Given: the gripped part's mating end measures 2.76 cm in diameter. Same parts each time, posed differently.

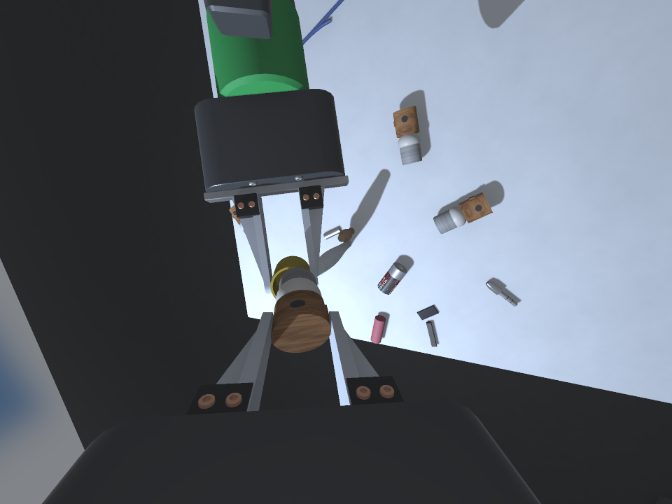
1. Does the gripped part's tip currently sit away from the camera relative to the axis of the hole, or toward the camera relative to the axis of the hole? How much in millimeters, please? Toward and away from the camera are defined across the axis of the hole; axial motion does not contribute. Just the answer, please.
Toward, 2.5 mm
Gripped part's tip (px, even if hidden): (298, 284)
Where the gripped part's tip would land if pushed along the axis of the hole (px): (298, 283)
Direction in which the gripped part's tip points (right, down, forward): [-0.16, -0.25, 0.96]

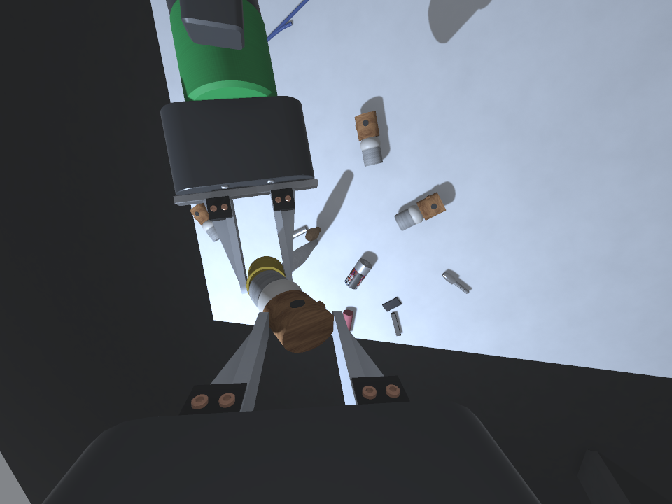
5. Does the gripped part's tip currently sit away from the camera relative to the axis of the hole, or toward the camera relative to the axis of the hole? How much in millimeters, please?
Toward, 4.5 mm
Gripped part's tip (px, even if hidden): (267, 287)
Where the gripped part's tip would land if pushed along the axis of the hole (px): (267, 280)
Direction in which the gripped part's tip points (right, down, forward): [-0.52, -0.22, 0.83]

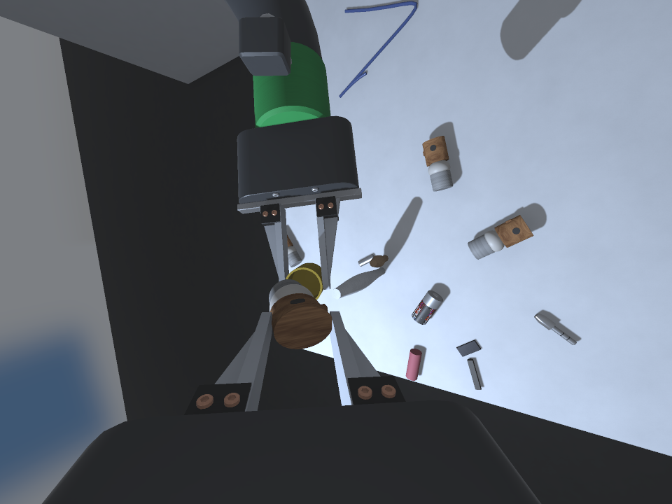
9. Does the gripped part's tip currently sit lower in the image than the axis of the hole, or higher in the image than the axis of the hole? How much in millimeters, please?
Lower, 4.7 mm
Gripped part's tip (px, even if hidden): (287, 297)
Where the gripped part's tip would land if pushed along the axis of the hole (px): (292, 292)
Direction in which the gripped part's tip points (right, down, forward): [-0.29, -0.07, 0.95]

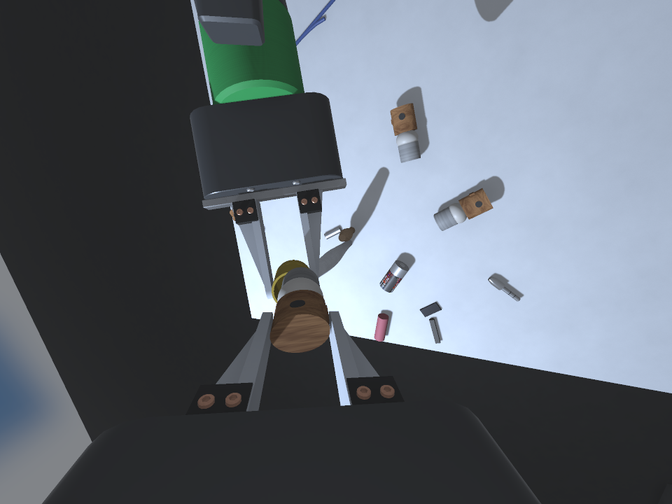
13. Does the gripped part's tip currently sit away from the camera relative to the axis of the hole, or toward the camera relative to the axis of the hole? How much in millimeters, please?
Toward, 6.2 mm
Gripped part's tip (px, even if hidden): (301, 283)
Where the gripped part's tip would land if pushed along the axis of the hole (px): (301, 283)
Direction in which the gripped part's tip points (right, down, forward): [-0.12, -0.25, 0.96]

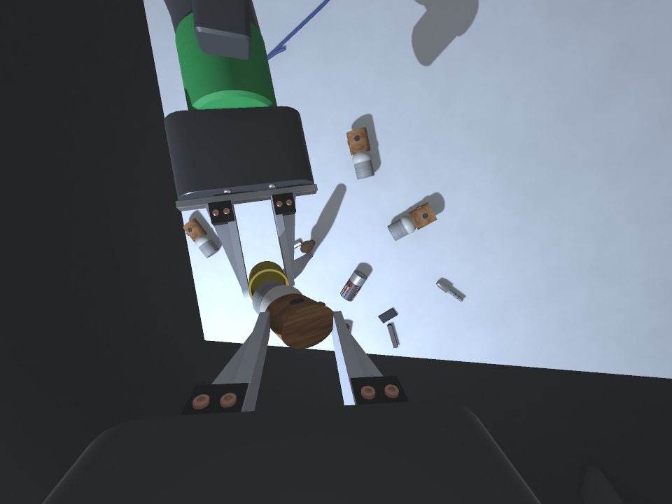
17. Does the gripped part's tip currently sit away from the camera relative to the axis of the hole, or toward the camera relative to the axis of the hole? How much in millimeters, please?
Away, 3.7 mm
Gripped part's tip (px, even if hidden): (270, 299)
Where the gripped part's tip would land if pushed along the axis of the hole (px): (269, 293)
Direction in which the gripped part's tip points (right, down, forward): [-0.49, -0.05, 0.87]
